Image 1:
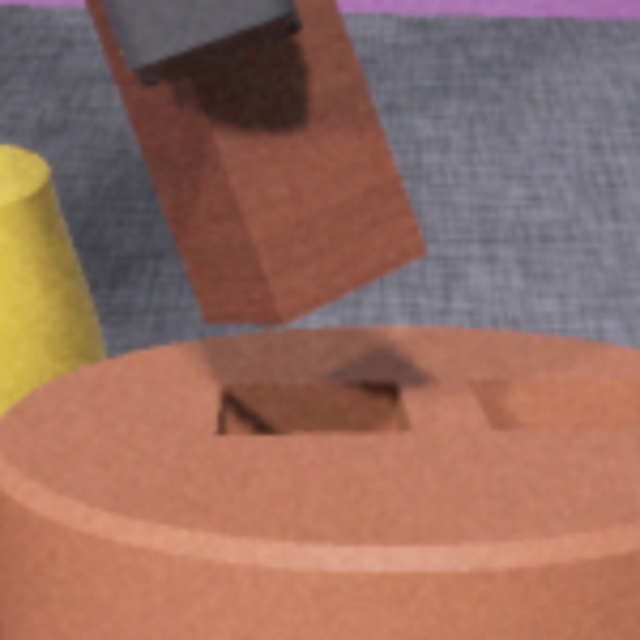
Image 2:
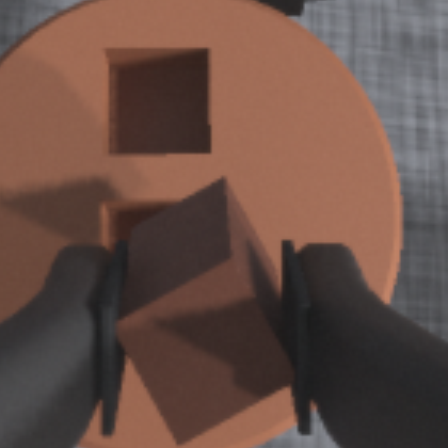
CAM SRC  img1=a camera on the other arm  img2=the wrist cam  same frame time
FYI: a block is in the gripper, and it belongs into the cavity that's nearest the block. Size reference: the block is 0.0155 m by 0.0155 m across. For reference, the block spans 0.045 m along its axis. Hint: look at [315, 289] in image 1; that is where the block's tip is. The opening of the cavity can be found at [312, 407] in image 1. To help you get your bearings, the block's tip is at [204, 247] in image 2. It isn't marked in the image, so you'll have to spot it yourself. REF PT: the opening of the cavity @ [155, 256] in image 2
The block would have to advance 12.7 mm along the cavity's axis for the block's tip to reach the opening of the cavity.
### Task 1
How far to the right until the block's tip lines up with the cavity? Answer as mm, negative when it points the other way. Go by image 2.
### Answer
-7.5
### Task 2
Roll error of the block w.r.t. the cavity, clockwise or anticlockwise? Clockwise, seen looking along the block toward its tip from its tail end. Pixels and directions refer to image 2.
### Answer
anticlockwise
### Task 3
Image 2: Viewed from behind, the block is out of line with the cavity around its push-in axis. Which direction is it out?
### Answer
Counterclockwise
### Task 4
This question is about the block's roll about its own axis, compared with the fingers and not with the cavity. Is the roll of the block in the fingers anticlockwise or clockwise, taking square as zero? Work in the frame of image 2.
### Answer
anticlockwise
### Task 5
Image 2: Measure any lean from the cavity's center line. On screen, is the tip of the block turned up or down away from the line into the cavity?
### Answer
up
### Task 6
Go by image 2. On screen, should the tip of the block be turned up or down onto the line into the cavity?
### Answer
down
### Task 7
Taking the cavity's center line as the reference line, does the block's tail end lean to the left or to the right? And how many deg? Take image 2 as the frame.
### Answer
0 degrees
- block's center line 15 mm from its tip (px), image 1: [257, 132]
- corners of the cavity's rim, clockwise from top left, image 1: [221, 385], [397, 382], [413, 431], [216, 435]
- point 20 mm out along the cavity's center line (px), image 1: [311, 196]
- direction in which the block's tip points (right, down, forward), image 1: [0.34, 0.94, 0.07]
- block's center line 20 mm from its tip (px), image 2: [204, 287]
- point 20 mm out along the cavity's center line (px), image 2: [151, 243]
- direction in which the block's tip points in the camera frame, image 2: [0.01, 0.01, 1.00]
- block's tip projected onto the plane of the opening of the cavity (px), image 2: [203, 255]
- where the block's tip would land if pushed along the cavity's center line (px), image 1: [315, 429]
